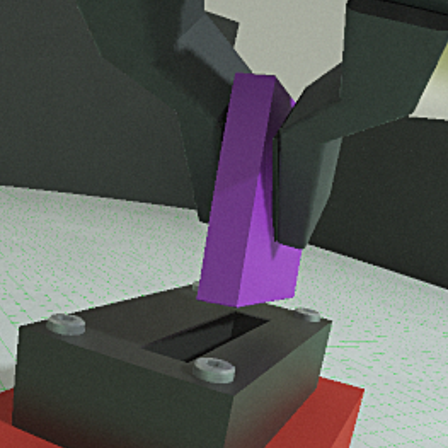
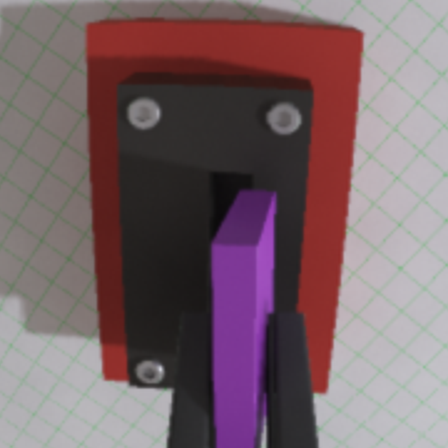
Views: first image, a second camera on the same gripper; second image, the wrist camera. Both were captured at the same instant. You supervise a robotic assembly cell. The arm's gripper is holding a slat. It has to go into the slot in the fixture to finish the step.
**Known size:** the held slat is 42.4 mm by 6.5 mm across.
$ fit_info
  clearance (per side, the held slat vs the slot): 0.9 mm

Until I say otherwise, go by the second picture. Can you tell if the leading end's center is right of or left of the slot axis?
Right
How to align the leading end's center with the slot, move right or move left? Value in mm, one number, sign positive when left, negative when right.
6.1
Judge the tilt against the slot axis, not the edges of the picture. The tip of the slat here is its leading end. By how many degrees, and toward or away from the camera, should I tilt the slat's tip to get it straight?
4.9 degrees, toward the camera.
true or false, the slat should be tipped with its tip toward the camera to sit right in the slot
true
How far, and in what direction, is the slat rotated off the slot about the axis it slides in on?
2.2 degrees counterclockwise
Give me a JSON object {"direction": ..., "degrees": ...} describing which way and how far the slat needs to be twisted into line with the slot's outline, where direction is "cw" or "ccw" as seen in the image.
{"direction": "cw", "degrees": 2.2}
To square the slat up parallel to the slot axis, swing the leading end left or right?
Left
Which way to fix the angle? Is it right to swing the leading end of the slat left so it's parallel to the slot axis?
Yes
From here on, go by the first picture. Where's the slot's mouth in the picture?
[215, 331]
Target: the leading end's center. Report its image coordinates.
[253, 298]
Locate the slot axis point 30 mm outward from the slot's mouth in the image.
[246, 174]
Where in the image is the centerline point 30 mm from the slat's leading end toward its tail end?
[280, 138]
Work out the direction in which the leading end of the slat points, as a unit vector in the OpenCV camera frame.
[-0.16, 0.98, 0.12]
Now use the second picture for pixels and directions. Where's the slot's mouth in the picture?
[228, 275]
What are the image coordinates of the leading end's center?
[256, 294]
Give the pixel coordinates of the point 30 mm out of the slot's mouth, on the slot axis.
[216, 348]
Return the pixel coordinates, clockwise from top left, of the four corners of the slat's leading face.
[240, 189], [274, 191], [270, 388], [239, 387]
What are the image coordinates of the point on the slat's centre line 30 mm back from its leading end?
[238, 363]
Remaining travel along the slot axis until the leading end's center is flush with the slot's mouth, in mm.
8.0 mm
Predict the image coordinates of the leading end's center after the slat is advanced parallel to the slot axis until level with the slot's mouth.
[257, 278]
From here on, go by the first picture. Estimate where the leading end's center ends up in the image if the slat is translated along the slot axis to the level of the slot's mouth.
[245, 340]
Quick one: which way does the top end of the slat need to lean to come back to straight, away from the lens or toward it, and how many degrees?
Toward the lens, 6.1°
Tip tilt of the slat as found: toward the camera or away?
As found, the tip is tilted 6.1° toward the camera.
